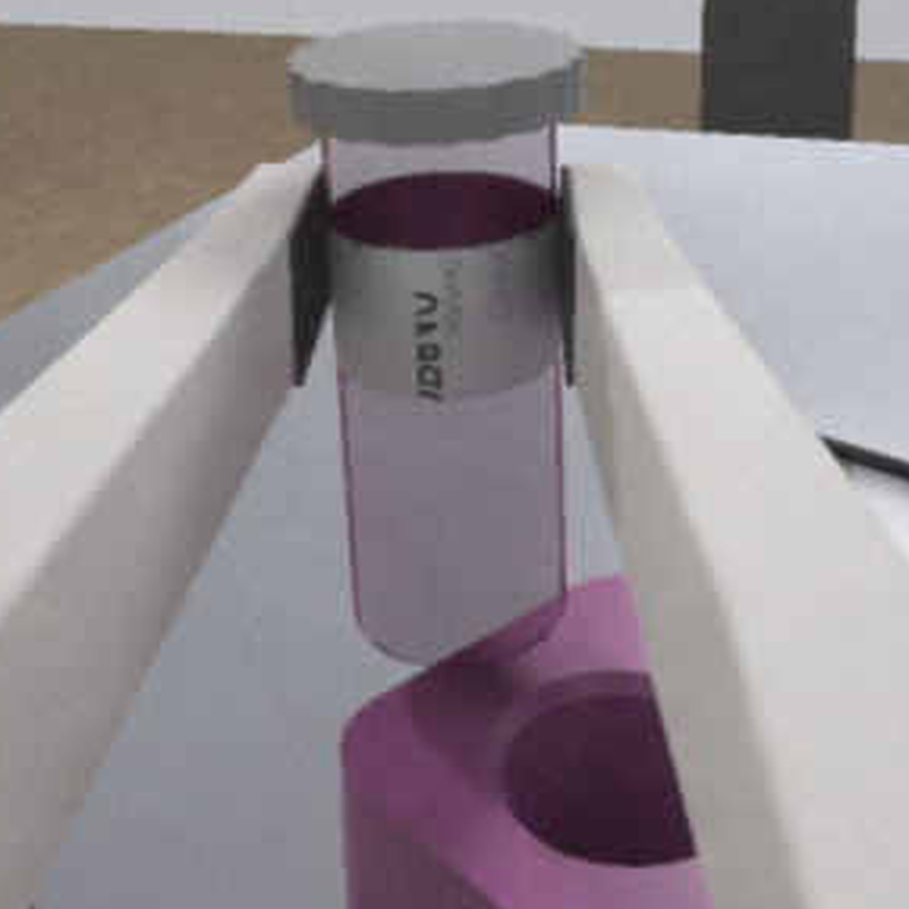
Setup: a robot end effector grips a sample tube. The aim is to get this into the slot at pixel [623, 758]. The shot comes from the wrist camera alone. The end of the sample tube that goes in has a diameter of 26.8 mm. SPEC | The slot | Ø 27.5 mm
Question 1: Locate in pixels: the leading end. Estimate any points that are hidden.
(460, 603)
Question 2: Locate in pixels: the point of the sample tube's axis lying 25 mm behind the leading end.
(452, 423)
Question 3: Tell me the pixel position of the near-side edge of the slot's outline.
(632, 852)
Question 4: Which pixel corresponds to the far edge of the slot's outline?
(615, 680)
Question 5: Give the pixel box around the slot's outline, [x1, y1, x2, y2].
[500, 680, 748, 851]
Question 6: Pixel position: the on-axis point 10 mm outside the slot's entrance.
(623, 678)
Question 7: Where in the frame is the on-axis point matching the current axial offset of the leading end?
(623, 709)
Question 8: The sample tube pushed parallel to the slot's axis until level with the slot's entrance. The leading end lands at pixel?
(461, 647)
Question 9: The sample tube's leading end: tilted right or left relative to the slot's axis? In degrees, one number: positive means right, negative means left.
+1
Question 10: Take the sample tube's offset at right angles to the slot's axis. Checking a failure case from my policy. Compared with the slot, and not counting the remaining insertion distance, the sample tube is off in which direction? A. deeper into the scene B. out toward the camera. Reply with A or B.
A
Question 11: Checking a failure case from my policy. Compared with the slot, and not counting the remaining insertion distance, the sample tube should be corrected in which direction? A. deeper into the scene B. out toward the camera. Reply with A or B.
B
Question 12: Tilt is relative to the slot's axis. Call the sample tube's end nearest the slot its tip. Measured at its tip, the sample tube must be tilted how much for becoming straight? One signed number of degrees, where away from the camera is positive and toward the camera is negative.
-3°
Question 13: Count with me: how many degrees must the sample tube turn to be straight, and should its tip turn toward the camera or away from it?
3 degrees, toward the camera.
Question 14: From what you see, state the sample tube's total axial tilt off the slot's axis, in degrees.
3
